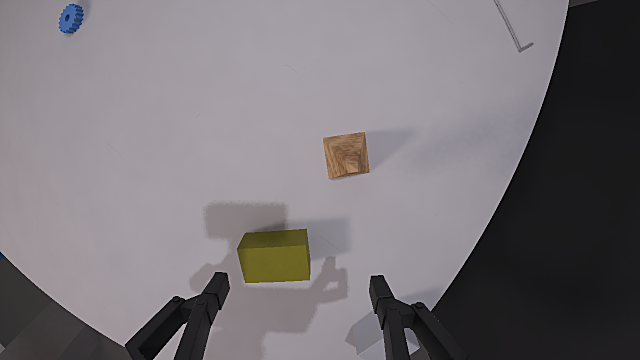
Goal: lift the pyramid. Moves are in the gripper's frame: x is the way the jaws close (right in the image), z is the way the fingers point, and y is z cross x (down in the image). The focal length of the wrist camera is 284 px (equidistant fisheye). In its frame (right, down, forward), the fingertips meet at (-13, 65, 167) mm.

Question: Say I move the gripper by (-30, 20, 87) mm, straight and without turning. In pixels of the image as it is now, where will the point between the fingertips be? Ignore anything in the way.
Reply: (271, 244)

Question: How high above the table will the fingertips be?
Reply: 30 mm

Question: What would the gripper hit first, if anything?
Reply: Nothing

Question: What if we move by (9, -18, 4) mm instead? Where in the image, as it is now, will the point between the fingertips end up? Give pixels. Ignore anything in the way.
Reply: (312, 257)

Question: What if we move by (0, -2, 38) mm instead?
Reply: (301, 251)
